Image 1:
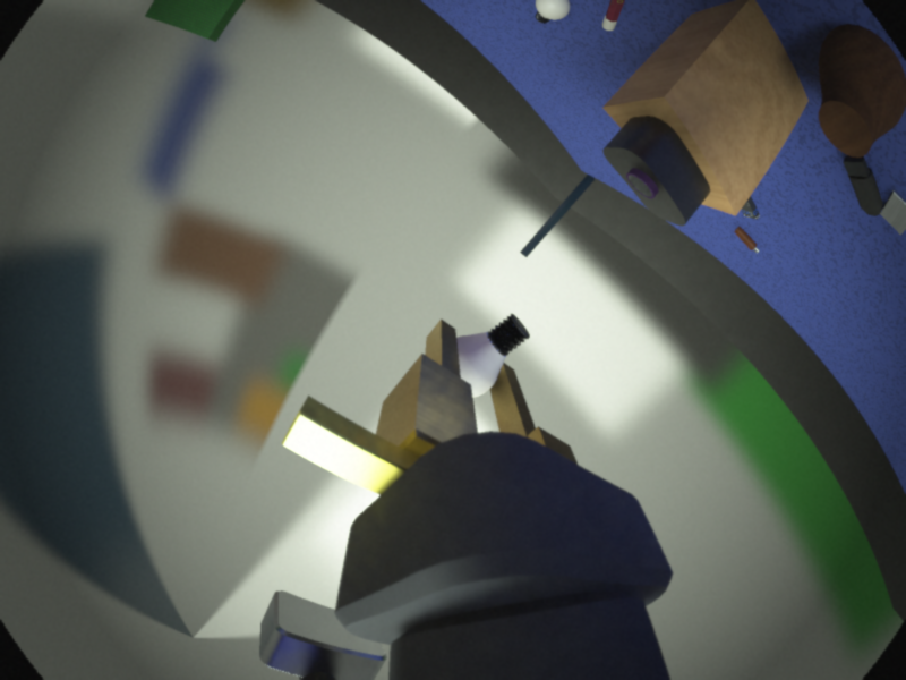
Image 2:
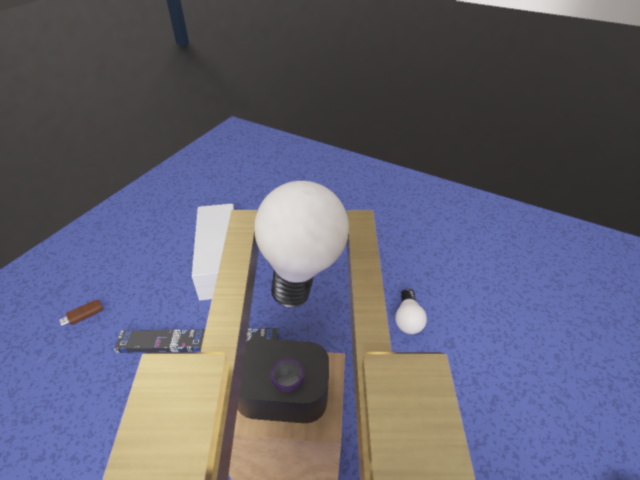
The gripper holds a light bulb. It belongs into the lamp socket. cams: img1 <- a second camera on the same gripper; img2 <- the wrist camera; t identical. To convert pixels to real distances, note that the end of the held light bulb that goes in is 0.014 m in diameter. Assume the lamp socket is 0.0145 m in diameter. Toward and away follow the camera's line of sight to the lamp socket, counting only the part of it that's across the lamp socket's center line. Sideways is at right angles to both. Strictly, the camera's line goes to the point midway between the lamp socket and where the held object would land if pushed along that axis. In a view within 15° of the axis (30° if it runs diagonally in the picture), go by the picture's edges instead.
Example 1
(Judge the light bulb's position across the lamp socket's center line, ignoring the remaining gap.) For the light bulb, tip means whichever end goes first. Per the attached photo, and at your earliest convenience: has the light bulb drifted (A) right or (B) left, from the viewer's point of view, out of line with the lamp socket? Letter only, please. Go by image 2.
A
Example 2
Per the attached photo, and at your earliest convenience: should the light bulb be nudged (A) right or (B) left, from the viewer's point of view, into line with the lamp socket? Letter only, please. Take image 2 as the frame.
B
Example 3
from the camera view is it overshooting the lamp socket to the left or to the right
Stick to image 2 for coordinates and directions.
to the right
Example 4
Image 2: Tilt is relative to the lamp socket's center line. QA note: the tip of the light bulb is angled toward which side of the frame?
Left
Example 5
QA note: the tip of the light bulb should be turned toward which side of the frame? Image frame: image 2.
Right
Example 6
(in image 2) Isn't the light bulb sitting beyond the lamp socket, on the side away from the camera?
No
